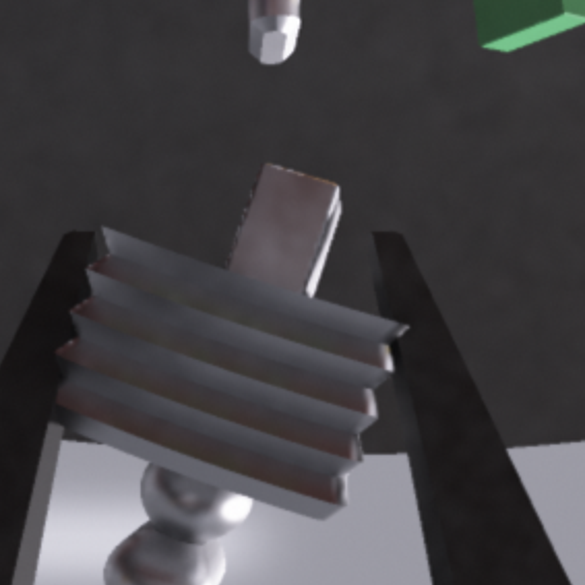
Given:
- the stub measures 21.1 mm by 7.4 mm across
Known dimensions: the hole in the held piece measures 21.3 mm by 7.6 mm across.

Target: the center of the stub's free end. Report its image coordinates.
[273, 48]
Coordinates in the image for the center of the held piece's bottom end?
[304, 189]
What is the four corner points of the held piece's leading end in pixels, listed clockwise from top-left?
[261, 160], [339, 184], [340, 212], [274, 192]
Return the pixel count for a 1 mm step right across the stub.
6.3
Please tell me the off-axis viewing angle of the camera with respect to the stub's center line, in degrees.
73°
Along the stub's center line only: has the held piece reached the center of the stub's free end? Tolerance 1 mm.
no
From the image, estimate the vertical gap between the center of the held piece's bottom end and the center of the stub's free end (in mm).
22.3 mm
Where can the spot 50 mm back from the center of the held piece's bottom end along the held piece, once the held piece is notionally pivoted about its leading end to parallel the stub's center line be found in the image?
[314, 511]
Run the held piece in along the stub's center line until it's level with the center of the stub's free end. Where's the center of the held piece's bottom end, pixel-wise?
[297, 50]
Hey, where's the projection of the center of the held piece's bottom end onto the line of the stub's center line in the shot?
[278, 188]
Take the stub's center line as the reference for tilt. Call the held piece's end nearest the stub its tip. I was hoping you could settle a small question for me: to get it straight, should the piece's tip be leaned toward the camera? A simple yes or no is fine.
Yes
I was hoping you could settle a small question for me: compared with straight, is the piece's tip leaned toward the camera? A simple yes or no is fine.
No
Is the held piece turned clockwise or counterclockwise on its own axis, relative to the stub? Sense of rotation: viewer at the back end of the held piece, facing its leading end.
counterclockwise
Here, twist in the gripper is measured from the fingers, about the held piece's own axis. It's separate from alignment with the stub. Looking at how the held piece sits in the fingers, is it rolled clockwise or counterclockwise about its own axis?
counterclockwise
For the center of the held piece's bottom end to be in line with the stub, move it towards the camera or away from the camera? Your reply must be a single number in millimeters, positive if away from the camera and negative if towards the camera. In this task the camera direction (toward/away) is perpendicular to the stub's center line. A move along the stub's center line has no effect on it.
-1.6
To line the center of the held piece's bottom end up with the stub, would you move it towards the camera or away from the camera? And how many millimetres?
towards, 1.6 mm
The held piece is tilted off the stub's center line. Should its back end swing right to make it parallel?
yes
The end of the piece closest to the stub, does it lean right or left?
It leans right.
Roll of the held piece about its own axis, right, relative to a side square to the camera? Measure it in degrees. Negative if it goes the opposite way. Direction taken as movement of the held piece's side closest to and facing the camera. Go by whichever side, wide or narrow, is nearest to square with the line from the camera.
-6
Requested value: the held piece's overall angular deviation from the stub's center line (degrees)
20°
